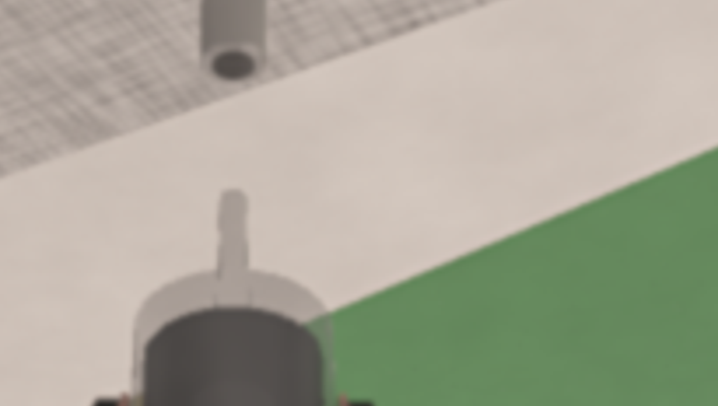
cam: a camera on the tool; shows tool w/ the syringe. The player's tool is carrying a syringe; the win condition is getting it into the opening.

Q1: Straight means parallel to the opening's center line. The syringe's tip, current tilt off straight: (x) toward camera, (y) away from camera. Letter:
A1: y
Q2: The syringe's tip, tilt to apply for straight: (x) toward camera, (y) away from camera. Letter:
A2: x
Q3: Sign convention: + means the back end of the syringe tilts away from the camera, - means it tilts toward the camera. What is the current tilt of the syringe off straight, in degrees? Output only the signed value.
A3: -8
